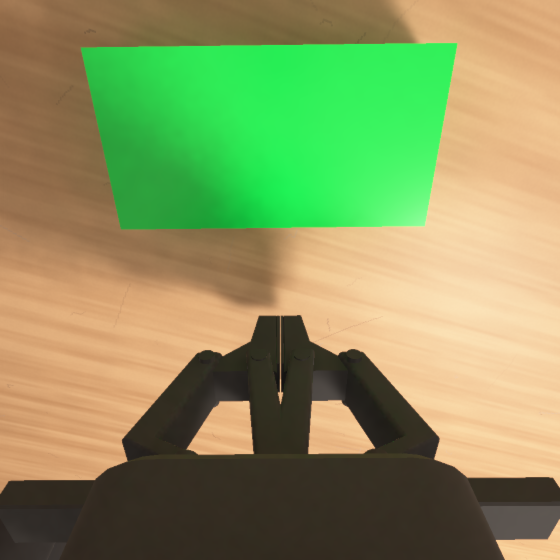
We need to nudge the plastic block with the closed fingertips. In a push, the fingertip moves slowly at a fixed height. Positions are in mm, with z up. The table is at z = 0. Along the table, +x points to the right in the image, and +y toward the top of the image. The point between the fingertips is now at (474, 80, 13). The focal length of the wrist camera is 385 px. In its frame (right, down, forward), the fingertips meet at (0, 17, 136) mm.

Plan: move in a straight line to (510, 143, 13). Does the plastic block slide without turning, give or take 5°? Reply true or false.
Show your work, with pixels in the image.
The push goes from (280, 329) to (411, 142).
In the image, it goes mostly up.
The center of mass is at (271, 138).
The push's line passes right of the center of mass.
Pushing up, right of the center of mass, turns it counterclockwise.
Answer: false
